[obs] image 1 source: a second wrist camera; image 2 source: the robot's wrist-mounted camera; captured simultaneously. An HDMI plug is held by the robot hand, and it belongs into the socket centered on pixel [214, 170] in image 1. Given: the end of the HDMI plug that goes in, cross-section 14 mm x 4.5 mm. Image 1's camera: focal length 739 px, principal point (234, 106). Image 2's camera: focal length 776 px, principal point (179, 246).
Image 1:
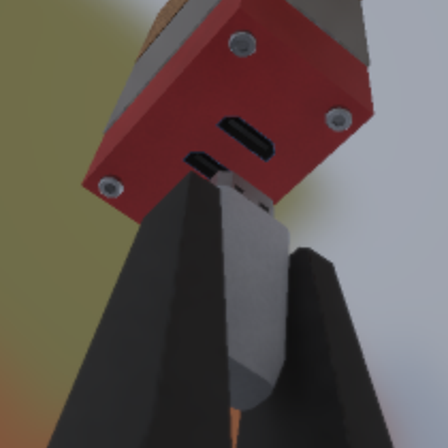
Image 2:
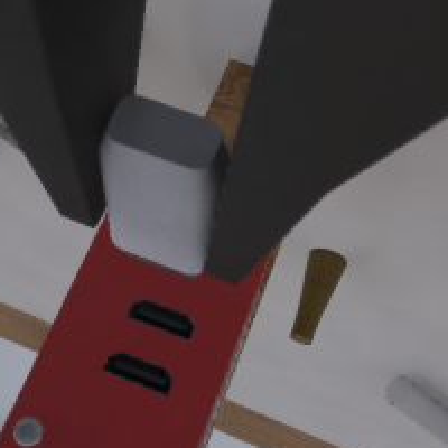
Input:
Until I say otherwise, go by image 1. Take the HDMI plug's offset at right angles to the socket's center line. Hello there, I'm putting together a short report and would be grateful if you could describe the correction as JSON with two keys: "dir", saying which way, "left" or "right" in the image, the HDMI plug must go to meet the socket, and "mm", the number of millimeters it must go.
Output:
{"dir": "left", "mm": 7}
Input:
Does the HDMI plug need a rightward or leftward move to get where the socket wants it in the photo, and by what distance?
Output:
Leftward, 7 mm
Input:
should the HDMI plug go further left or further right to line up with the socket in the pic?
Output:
further left
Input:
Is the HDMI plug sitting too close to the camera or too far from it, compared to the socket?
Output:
Too close
